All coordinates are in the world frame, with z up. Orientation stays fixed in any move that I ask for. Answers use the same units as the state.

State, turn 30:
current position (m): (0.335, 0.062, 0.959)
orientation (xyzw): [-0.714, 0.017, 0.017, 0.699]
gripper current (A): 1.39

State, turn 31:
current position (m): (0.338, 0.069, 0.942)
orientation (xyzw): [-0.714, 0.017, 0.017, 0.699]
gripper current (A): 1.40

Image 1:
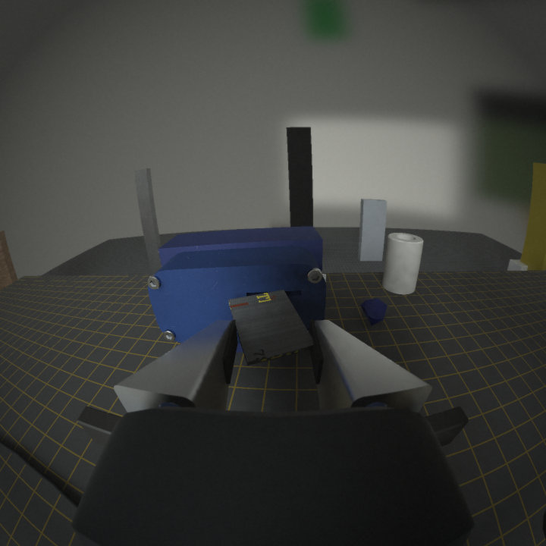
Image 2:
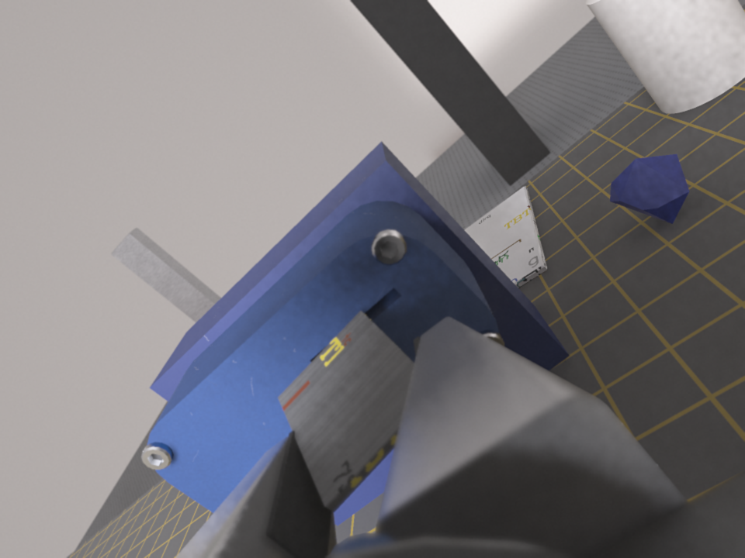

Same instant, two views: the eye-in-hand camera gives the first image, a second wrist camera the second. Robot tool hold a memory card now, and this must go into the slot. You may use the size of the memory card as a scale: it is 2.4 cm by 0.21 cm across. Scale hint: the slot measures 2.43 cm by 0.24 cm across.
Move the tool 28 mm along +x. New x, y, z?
(0.366, 0.069, 0.942)
